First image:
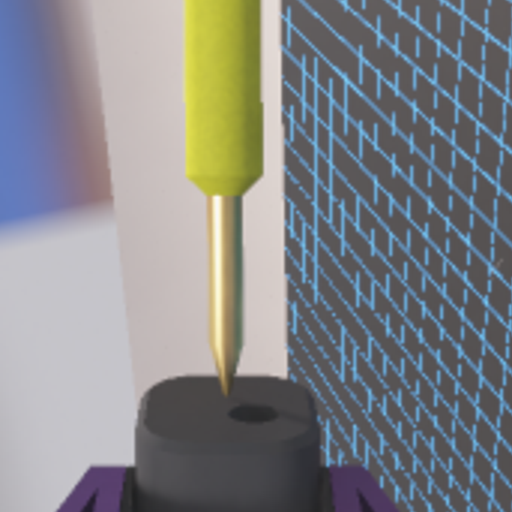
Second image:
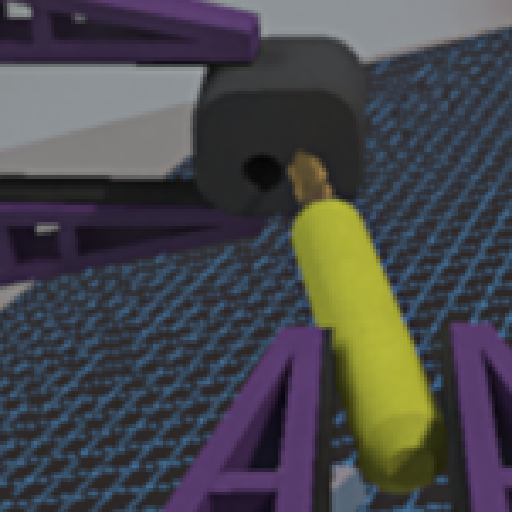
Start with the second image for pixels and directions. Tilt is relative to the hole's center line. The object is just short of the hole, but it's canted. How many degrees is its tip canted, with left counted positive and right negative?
+10.1°

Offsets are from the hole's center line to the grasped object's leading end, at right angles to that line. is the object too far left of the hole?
no

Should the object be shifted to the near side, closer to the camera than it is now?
No

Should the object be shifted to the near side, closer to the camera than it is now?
No

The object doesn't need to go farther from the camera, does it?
Yes, it does.

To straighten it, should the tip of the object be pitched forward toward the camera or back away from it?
The tip should be pitched forward toward the camera.

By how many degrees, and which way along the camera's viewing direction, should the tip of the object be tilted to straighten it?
2.3° toward the camera

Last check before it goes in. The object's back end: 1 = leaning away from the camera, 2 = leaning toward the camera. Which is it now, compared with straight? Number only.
2
